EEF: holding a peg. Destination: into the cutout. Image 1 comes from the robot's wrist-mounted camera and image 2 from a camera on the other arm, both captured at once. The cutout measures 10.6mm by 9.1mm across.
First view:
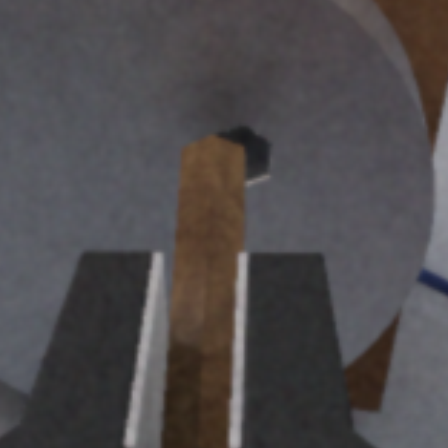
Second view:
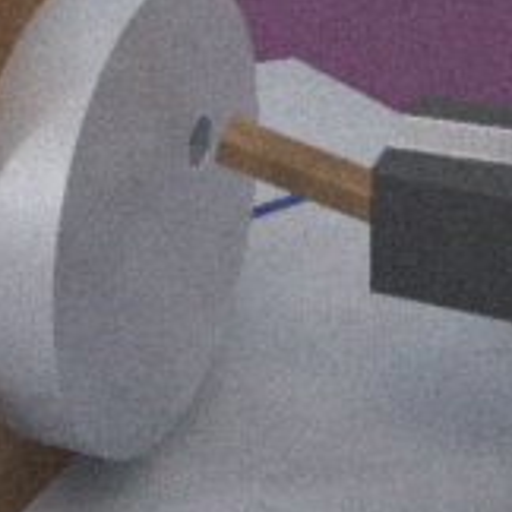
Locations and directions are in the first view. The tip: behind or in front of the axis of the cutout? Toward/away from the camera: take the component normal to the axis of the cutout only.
In front
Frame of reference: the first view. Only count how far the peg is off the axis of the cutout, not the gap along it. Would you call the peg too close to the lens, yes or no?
Yes
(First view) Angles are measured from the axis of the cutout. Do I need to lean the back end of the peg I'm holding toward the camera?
Yes.
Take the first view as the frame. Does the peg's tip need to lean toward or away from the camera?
It needs to lean away from the camera.
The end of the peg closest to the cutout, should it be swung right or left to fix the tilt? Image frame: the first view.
It should be swung right.
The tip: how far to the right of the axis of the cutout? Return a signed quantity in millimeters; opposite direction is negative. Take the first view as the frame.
-4
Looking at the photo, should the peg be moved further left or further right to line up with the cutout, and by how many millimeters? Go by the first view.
Further right, 4 mm
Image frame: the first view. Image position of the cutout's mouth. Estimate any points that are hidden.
[239, 157]
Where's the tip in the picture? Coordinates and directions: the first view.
[213, 160]
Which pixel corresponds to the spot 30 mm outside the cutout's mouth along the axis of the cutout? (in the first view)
[231, 287]
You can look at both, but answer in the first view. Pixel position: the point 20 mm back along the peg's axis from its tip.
[209, 276]
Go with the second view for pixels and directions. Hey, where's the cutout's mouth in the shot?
[201, 142]
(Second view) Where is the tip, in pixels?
[226, 139]
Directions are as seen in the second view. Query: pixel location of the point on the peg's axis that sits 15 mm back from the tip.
[305, 170]
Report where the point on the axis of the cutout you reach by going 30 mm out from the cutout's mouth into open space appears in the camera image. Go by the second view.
[361, 167]
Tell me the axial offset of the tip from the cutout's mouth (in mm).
6
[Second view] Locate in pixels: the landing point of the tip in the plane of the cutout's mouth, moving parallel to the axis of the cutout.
[192, 133]
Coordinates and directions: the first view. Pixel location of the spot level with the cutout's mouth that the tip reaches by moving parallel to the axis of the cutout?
[216, 136]
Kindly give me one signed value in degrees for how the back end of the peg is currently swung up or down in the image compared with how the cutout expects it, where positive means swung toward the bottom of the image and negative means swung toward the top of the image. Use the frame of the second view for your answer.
+12°
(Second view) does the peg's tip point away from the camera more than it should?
no
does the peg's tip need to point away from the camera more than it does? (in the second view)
yes
